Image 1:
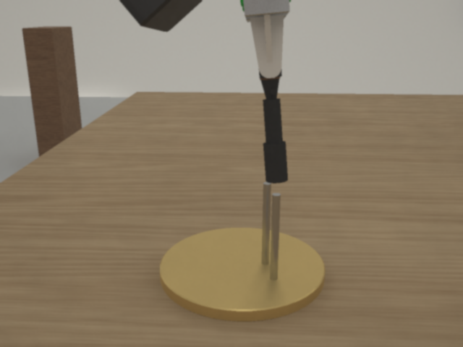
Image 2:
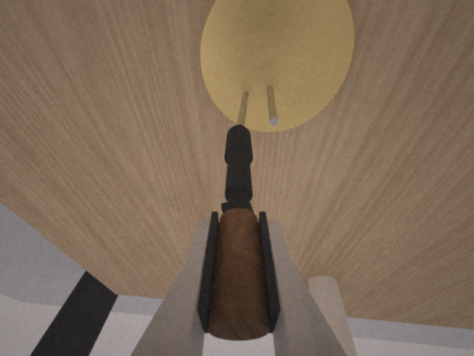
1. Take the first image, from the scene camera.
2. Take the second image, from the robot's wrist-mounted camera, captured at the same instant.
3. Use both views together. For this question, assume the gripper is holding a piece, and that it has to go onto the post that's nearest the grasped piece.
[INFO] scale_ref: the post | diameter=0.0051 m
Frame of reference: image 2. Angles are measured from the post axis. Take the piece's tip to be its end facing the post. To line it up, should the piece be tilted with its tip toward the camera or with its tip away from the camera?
Tilt it 6° with its tip toward the camera.
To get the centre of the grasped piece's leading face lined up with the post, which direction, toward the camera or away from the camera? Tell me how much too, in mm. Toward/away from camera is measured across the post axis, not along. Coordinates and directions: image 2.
0 mm
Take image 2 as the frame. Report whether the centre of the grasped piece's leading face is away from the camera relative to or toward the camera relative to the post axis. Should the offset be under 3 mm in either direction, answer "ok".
ok
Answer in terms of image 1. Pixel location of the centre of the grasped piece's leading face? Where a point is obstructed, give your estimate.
[276, 180]
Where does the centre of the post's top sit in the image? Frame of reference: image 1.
[276, 194]
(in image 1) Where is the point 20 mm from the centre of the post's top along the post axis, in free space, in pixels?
[277, 162]
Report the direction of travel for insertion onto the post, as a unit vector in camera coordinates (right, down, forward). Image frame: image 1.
[0.00, 0.95, 0.32]
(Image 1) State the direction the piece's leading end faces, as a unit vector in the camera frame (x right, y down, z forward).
[0.09, 0.97, 0.24]
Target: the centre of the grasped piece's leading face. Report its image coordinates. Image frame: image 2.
[238, 136]
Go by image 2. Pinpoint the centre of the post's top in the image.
[240, 128]
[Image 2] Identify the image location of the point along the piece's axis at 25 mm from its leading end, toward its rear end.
[238, 160]
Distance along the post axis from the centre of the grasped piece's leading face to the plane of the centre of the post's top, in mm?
9 mm
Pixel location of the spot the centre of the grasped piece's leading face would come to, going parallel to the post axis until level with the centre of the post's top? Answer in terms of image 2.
[239, 128]
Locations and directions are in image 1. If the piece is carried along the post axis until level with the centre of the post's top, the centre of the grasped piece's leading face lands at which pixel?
[276, 194]
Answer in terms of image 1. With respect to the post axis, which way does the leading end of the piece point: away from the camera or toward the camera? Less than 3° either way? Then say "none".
toward
